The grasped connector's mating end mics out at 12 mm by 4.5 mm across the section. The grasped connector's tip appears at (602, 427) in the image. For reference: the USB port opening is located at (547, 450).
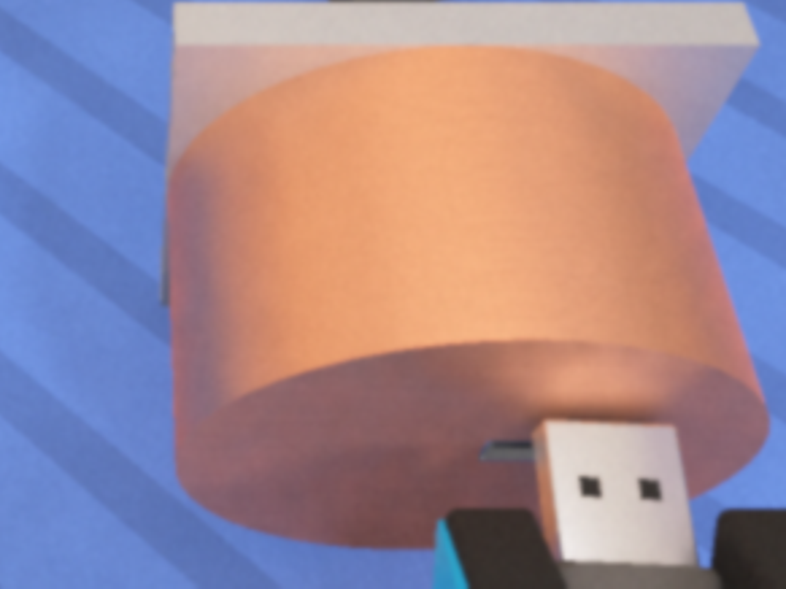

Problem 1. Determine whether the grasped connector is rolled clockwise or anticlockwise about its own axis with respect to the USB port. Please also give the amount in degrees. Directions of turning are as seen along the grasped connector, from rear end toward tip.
0°
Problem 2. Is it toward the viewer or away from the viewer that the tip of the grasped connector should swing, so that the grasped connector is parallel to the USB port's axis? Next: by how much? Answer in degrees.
7° away
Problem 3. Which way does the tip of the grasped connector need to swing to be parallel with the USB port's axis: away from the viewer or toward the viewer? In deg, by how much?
7° away
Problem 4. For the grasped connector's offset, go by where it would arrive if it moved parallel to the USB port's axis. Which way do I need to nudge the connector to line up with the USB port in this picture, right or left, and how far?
Left, 5 mm
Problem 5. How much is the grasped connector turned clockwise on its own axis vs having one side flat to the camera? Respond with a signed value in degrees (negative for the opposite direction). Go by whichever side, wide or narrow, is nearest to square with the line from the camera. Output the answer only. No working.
19
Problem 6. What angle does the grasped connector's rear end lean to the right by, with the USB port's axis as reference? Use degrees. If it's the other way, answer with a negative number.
-5
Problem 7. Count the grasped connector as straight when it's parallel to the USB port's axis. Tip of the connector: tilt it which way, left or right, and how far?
5° to the left
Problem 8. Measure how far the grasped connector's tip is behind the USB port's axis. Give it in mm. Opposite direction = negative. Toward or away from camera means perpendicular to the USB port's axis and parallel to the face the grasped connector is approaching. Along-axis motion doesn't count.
-6
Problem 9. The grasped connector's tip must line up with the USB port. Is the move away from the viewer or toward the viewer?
away
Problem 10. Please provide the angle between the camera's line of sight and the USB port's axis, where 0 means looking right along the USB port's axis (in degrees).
71
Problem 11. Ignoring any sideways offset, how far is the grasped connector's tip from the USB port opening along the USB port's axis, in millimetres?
1 mm
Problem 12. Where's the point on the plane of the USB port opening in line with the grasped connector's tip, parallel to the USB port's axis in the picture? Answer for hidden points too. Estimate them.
(600, 420)
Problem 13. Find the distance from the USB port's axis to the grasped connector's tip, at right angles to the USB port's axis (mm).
8
